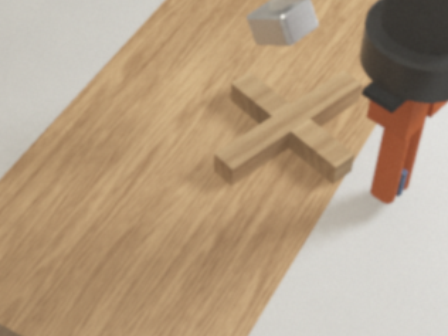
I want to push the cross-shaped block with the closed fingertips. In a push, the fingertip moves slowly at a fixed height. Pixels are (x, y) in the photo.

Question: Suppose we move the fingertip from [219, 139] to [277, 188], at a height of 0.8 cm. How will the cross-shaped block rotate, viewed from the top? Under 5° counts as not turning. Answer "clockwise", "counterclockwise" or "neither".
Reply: counterclockwise
